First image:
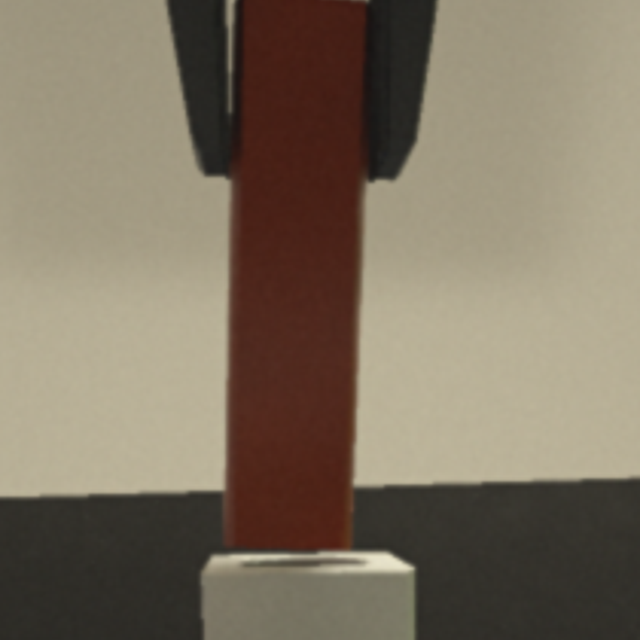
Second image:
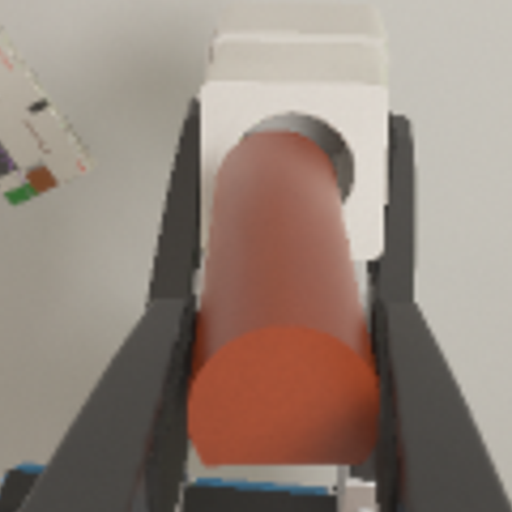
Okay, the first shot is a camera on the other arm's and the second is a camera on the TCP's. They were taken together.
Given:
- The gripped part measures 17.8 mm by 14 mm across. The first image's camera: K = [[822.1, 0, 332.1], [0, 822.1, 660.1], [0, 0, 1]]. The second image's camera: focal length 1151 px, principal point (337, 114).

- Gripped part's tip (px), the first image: (287, 547)
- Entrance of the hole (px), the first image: (304, 562)
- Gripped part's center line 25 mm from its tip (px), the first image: (293, 360)
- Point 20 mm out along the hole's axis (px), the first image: (302, 416)
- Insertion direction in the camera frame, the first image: [0.01, 0.98, 0.21]
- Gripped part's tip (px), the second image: (276, 187)
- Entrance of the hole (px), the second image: (293, 172)
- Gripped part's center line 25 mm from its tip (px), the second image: (278, 250)
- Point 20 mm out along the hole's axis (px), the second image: (289, 223)
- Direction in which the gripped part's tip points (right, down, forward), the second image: [-0.06, -0.25, 0.97]
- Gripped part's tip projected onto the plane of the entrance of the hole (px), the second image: (276, 182)
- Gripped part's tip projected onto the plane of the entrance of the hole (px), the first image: (287, 563)
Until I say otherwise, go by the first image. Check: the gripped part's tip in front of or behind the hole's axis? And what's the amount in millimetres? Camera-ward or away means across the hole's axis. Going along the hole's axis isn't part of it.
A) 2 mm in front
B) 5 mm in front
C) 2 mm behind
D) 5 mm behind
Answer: A
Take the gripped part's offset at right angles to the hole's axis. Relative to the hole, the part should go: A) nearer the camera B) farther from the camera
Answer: B
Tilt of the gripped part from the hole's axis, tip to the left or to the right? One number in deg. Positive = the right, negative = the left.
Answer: -3
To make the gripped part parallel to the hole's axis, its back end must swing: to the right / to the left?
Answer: Left
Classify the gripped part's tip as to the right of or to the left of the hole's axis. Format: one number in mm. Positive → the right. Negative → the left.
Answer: -2
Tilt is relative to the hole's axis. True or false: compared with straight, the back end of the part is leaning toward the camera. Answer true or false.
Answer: false
